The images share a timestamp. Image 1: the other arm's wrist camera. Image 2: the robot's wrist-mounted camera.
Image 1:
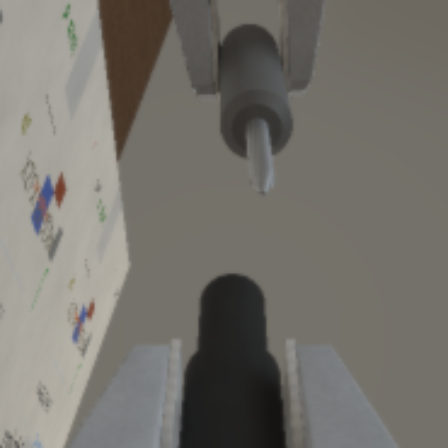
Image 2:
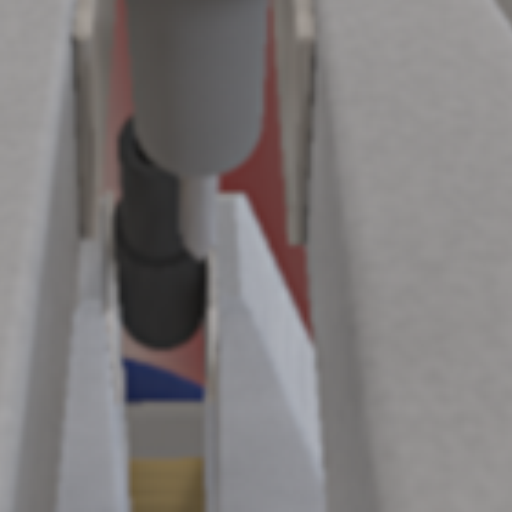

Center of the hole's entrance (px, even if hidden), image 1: [232, 302]
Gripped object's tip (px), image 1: [263, 193]
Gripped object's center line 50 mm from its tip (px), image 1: [253, 99]
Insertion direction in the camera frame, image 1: [0.00, 0.47, -0.88]
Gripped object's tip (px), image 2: [199, 258]
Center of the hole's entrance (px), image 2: [156, 141]
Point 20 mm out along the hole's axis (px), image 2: [153, 58]
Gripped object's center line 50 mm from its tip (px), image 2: [196, 31]
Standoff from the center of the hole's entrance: 3 mm
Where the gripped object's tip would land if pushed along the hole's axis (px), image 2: [199, 268]
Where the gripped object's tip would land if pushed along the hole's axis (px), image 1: [264, 200]

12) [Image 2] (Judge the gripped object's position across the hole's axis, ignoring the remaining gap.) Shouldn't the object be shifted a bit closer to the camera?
No

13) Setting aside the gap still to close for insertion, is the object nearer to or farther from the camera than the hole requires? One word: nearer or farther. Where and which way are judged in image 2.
nearer

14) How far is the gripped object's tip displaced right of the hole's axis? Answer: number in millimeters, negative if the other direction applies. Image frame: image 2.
5

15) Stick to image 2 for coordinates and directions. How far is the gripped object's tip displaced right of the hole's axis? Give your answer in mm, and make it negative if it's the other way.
5
